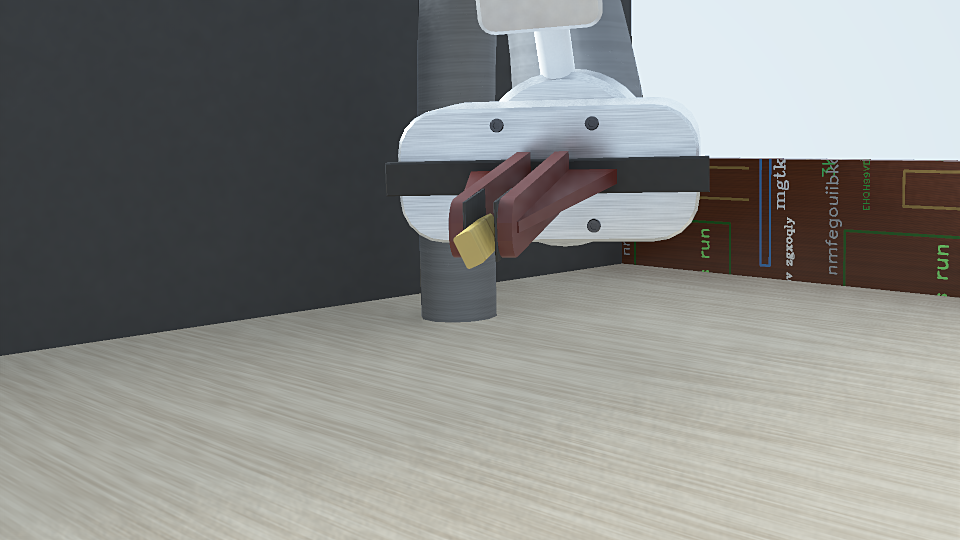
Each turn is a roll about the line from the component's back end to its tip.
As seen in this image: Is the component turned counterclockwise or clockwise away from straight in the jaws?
counterclockwise
